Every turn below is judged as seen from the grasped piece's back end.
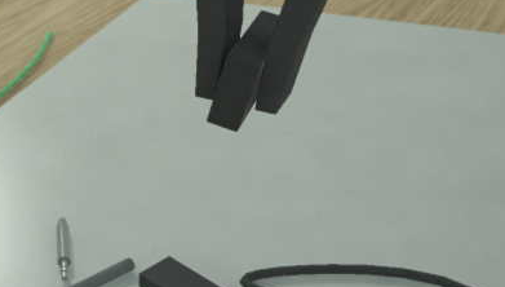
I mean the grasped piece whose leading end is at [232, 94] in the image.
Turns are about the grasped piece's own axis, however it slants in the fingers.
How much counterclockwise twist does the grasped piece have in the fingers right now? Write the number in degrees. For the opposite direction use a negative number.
8
